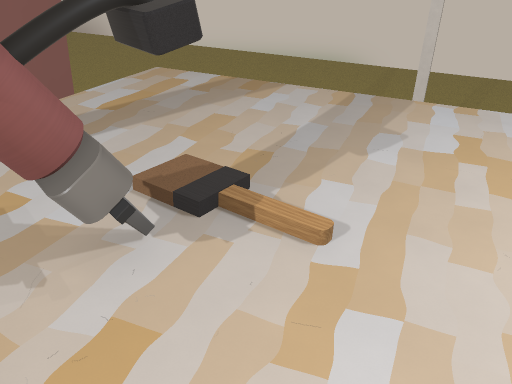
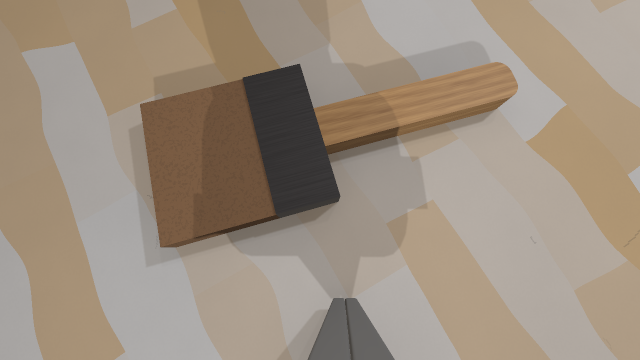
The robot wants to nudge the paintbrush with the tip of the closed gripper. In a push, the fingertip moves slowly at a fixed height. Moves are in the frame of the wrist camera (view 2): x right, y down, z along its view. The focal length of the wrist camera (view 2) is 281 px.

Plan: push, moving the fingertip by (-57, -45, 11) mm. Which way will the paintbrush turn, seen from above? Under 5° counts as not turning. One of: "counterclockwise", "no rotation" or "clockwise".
clockwise

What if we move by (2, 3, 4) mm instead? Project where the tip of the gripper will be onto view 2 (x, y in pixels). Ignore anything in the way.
(349, 308)
